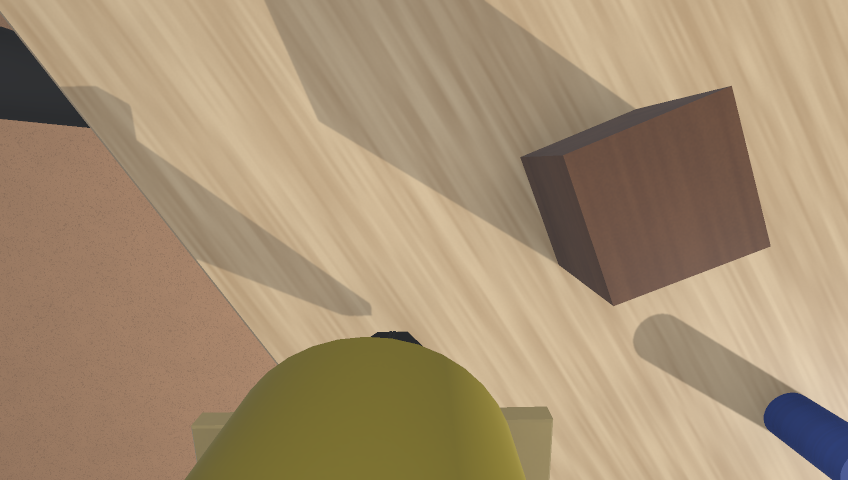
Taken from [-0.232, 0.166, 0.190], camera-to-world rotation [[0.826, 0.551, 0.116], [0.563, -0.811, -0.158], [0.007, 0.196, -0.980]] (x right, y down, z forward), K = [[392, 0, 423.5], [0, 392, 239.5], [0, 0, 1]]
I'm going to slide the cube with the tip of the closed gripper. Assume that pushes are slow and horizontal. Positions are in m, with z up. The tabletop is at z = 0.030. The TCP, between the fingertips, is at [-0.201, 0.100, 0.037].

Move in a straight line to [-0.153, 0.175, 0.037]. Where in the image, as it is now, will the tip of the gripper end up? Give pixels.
[595, 253]

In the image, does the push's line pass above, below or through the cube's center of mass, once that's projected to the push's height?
Below it

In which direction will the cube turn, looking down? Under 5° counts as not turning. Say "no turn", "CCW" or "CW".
CCW

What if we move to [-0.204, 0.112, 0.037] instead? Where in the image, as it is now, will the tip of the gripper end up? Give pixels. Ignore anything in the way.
[402, 309]
